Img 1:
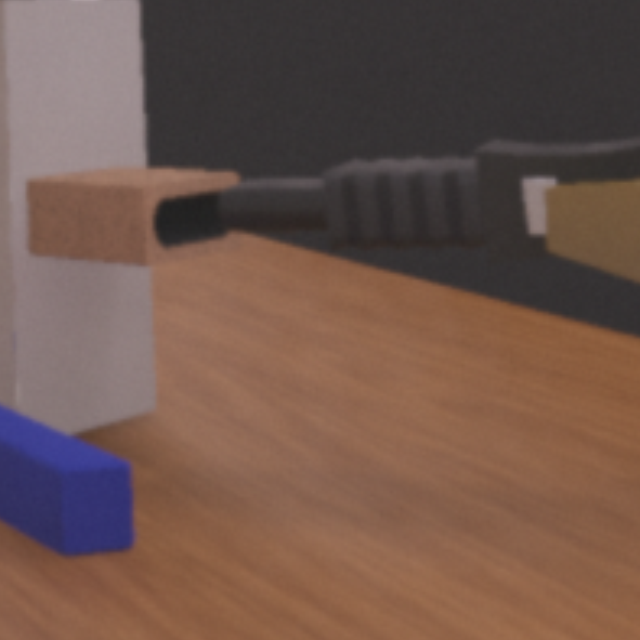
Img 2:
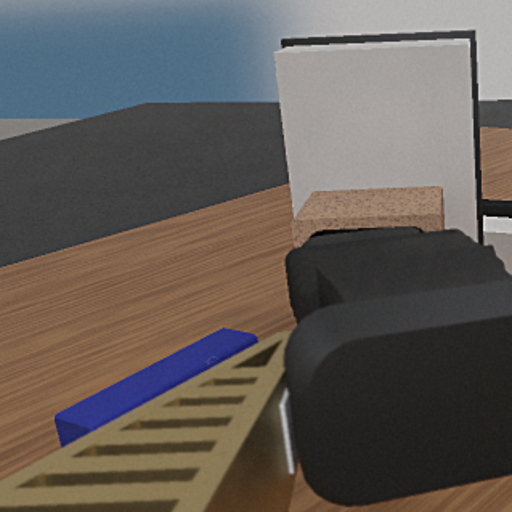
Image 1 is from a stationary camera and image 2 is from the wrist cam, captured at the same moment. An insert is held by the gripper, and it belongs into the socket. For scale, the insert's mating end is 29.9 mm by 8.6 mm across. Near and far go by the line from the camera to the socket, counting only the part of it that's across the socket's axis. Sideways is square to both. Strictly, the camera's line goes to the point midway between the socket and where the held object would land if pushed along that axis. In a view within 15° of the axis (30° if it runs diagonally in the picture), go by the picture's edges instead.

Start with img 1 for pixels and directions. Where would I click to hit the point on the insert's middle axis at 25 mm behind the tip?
(360, 202)
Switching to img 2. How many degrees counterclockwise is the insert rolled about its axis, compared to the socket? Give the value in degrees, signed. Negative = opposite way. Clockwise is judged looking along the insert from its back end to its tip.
0
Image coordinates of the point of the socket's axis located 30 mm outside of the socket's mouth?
(354, 289)
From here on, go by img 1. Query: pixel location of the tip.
(236, 205)
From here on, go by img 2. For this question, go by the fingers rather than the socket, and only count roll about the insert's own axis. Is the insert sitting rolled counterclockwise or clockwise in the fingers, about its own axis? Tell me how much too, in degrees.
1 degree counterclockwise
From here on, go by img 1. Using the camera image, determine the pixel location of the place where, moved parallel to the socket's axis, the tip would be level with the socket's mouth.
(192, 202)
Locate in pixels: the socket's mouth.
(194, 218)
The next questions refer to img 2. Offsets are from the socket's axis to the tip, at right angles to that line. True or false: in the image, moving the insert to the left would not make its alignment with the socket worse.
False
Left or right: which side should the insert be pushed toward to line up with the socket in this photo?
right
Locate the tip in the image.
(361, 247)
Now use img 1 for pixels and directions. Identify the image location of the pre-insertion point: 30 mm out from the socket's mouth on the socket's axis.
(326, 228)
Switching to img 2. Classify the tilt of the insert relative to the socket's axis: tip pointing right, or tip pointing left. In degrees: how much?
14 degrees left
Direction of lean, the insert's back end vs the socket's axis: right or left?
right
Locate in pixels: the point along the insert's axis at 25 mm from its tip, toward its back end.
(383, 274)
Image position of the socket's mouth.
(368, 247)
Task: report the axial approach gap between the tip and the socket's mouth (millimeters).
10.2
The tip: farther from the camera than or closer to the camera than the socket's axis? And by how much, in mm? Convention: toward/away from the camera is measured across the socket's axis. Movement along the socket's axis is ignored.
2.8 mm closer
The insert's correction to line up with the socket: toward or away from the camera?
Away
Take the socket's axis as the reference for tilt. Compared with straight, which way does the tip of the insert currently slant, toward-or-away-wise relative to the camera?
Away from the camera
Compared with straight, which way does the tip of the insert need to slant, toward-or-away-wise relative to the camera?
Toward the camera
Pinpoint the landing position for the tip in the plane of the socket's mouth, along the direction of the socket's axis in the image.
(366, 235)
